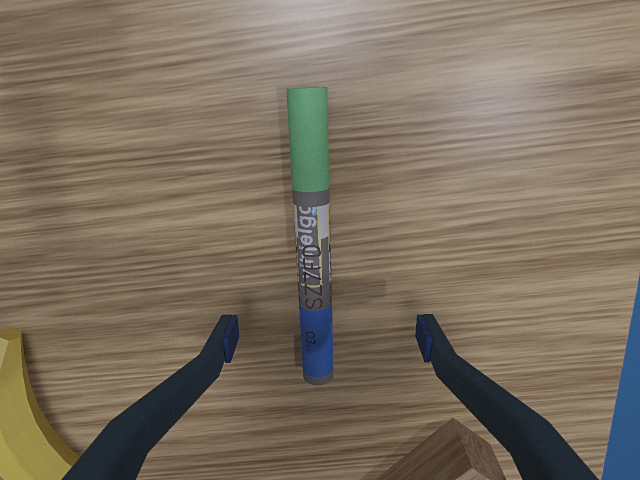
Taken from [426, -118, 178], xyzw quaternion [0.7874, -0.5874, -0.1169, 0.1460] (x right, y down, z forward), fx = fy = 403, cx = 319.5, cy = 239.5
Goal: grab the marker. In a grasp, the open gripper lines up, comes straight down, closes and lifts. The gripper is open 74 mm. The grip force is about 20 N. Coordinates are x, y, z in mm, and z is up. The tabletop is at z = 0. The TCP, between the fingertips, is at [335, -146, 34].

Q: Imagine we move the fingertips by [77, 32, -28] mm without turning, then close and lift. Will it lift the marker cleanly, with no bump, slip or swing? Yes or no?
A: Yes

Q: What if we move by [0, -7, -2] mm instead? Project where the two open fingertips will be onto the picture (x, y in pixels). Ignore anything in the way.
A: [256, 326] and [431, 326]
